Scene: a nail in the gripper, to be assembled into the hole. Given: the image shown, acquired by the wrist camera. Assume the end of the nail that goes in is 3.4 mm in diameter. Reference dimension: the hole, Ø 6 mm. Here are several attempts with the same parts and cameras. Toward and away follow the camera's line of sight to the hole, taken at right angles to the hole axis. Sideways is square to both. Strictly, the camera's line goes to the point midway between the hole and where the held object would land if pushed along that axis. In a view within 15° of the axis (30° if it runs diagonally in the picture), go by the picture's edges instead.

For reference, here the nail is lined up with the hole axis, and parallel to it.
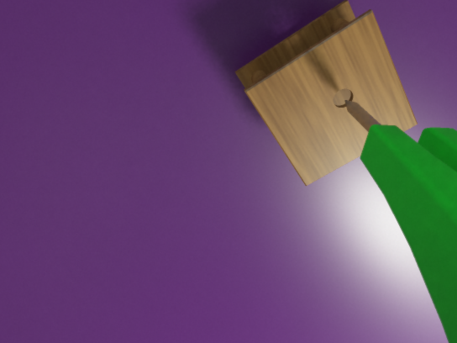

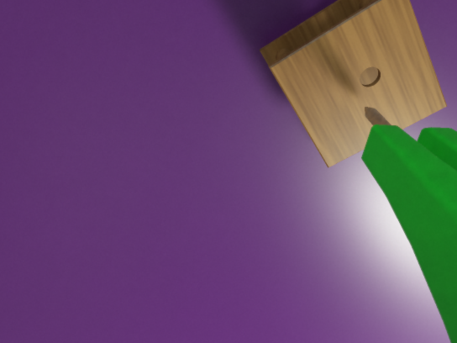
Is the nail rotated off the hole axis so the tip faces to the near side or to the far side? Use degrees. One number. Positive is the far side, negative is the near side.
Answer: 7
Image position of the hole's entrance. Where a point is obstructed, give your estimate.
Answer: [370, 77]
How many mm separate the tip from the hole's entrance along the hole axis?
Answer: 2 mm

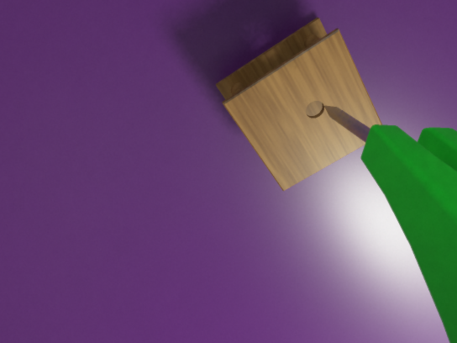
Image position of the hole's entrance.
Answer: [315, 109]
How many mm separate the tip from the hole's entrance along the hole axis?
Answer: 9 mm

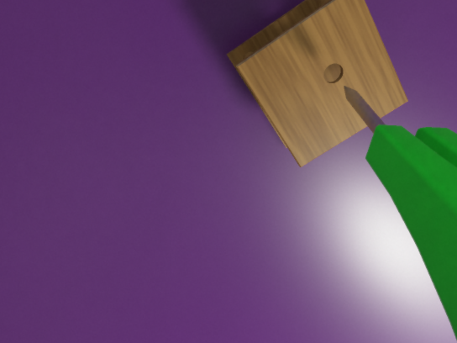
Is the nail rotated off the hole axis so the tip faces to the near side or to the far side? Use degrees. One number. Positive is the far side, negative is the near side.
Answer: -7
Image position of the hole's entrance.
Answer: [333, 73]
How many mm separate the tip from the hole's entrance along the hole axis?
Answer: 7 mm

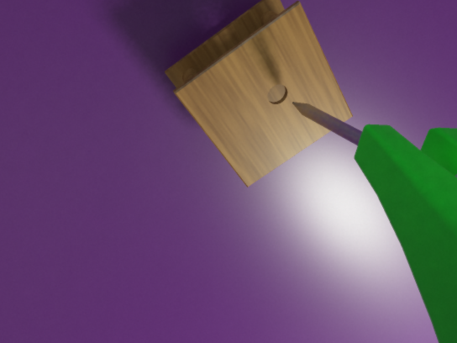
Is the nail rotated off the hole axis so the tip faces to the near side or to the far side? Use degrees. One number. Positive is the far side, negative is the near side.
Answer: -14
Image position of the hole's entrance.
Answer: [277, 94]
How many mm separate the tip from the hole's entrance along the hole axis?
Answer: 3 mm

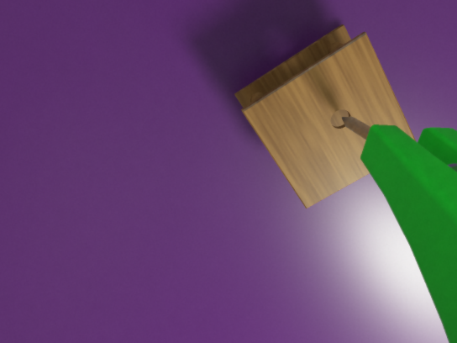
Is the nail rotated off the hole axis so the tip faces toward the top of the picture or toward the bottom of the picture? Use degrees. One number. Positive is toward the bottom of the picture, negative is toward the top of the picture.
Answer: 5
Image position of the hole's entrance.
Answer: [340, 119]
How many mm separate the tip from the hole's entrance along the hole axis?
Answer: 0 mm
